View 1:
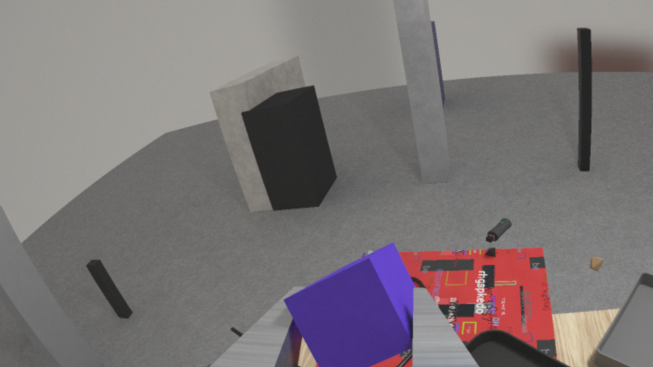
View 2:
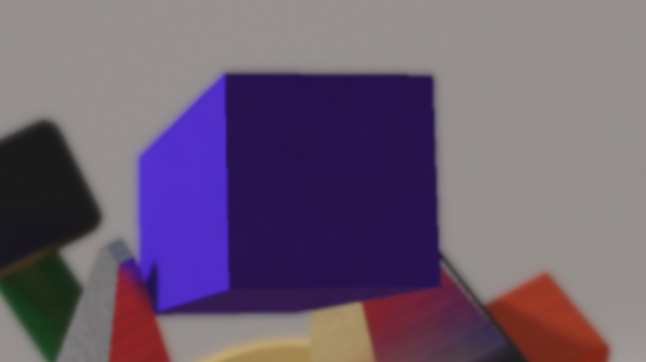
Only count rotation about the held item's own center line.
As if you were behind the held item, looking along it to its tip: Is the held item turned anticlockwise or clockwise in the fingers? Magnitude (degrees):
Anticlockwise, 26.1°
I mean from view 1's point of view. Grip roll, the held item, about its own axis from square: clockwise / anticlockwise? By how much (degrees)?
Anticlockwise, 26.1°
